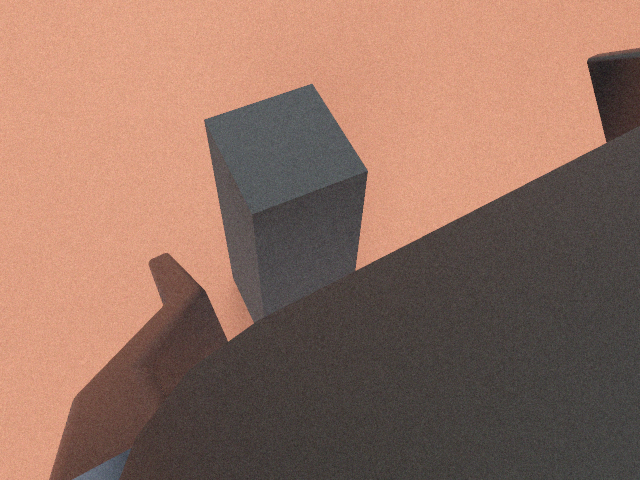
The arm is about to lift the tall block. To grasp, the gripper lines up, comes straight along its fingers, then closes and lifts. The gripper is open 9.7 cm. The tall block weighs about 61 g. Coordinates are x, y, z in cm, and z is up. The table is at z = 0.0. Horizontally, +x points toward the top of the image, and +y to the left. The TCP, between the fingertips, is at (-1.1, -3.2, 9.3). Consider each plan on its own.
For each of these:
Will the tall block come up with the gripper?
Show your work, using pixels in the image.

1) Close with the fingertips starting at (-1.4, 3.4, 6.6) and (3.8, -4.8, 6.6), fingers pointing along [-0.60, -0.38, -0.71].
Open fingertips: (111, 266) and (447, 102)
Their height above the table: 6.6 cm
Way in: clear.
The fingers overlap it by 2.1 cm from their tips.
Width at the pads: 3.0 cm
Once gripped, the pads press on it head-on.
Weight: about 61 g
Center of mass: (287, 234)
The pads can hold that.
Answer: Yes

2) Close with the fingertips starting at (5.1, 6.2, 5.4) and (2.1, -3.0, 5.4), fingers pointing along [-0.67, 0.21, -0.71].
Open fingertips: (58, 94) and (378, 178)
Their height above the table: 5.4 cm
Way in: clear.
The fingers overlap it by 1.6 cm from their tips.
They only catch its edge, so the first finger pushes it aside.
Answer: No

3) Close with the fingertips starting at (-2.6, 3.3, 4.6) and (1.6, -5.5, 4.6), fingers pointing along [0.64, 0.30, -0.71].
Open fingertips: (126, 350) and (466, 212)
Their height above the table: 4.6 cm
Way in: clear.
The fingers overlap it by 0.5 cm from their tips.
Width at the pads: 2.7 cm
Once gripped, the pads press on it head-on.
Weight: about 61 g
Center of mass: (287, 234)
The pads can hold that.
Answer: Yes

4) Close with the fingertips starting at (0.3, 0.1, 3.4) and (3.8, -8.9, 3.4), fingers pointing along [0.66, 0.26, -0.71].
Open fingertips: (265, 272) and (562, 175)
Their height above the table: 3.4 cm
Way in: a finger hits the tall block at (260, 261).
Answer: No

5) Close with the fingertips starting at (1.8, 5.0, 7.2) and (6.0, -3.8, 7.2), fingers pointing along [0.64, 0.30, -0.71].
Open fingertips: (60, 140) and (405, 29)
Their height above the table: 7.2 cm
Way in: clear.
The fingers overlap it by 2.0 cm from their tips.
Width at the pads: 2.8 cm
Once gripped, the pads press on it head-on.
Weight: about 61 g
Center of mass: (287, 234)
The pads can hold that.
Answer: Yes

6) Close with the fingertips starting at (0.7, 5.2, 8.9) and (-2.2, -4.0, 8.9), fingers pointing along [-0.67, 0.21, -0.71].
Open fingertips: (15, 128) and (456, 249)
Their height above the table: 8.9 cm
Way in: clear.
Between the pads: nothing. They close 0.5 cm to the side of it.
Answer: No
